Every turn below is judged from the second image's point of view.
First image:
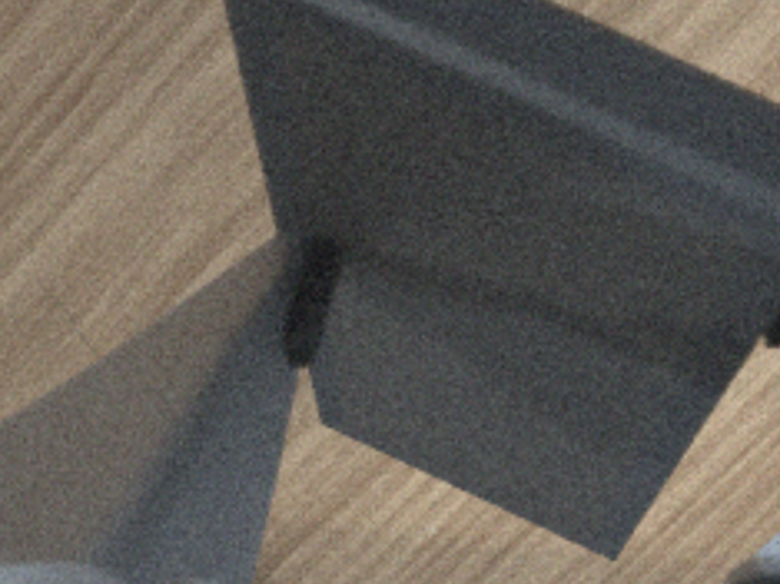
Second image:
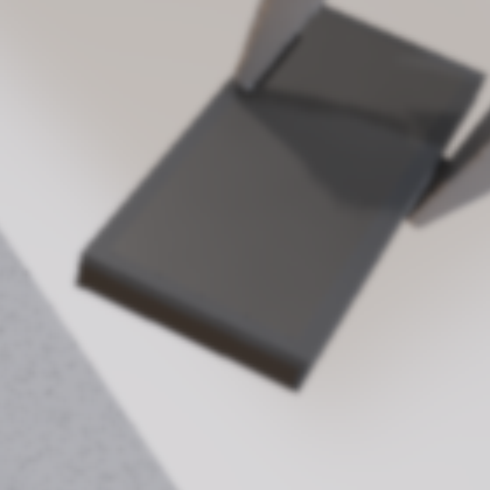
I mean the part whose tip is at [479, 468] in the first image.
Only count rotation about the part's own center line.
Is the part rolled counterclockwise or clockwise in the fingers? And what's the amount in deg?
25 degrees counterclockwise
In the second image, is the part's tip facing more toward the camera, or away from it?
toward
